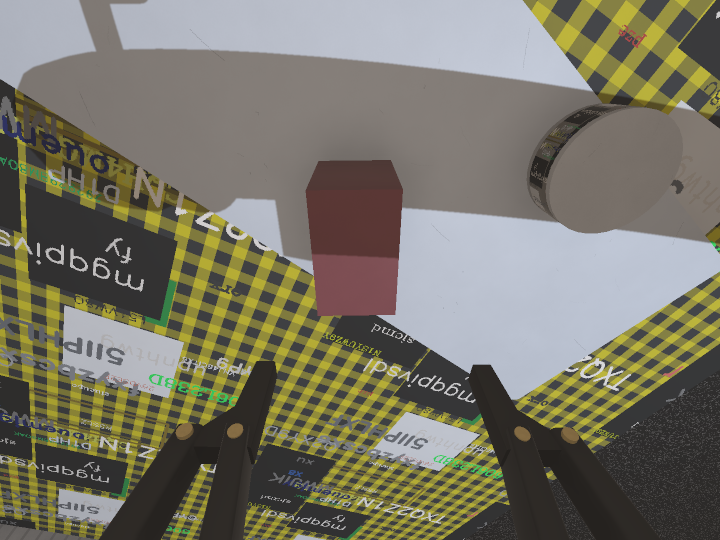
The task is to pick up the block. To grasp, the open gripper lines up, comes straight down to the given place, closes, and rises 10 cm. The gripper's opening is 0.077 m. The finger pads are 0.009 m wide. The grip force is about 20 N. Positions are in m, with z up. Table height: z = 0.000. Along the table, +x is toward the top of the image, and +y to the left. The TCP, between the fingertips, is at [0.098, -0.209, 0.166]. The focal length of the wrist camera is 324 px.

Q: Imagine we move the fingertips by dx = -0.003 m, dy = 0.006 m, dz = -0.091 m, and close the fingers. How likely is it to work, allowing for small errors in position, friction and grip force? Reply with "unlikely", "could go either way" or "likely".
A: could go either way
